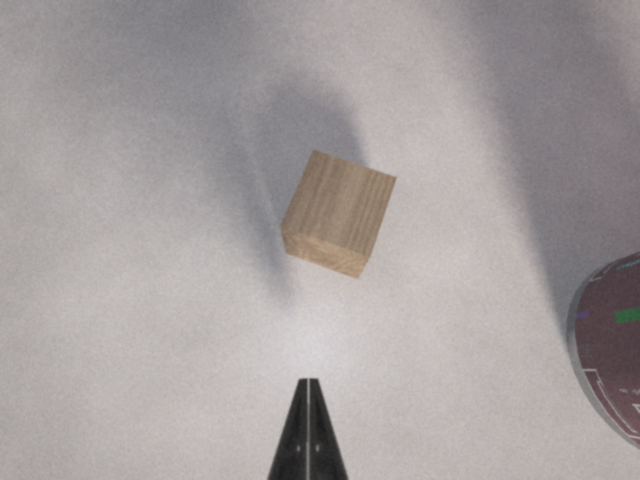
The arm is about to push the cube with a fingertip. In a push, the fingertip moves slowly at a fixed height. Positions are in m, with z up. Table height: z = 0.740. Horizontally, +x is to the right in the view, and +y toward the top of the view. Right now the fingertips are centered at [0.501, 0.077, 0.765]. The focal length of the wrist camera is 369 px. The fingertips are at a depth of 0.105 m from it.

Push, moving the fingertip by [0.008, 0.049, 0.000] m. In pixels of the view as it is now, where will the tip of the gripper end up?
[333, 235]

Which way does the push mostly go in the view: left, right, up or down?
up

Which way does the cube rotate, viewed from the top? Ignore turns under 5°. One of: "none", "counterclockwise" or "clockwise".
none

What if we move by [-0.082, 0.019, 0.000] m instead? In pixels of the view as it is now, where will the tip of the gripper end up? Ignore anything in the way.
[31, 326]

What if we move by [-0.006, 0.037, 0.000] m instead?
[291, 270]

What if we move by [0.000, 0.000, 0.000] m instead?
[307, 396]

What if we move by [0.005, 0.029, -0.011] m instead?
[323, 300]
